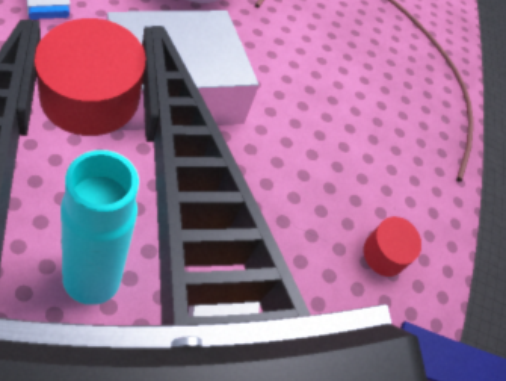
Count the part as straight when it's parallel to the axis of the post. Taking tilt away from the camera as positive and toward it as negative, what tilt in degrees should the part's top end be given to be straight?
+5°
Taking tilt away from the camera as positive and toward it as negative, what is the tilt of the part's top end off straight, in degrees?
-5°
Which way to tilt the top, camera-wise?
Away from the camera.
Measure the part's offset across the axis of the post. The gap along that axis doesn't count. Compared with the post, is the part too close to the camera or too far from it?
Too far
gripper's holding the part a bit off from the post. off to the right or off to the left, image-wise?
to the left
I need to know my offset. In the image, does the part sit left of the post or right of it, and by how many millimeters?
Left of it, 5.9 mm
